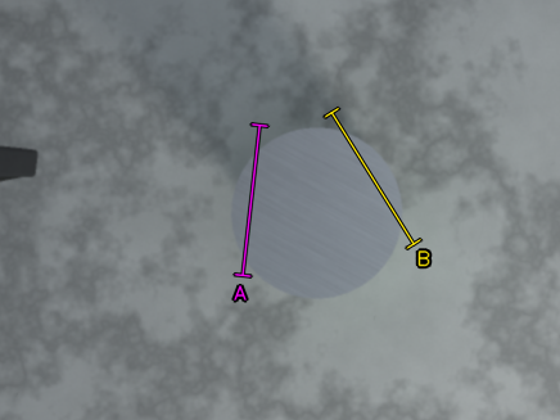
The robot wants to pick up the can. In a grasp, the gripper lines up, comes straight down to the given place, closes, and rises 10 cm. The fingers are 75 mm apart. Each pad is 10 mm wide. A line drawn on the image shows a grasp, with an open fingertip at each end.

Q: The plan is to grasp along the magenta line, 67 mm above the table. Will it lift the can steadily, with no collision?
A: No.
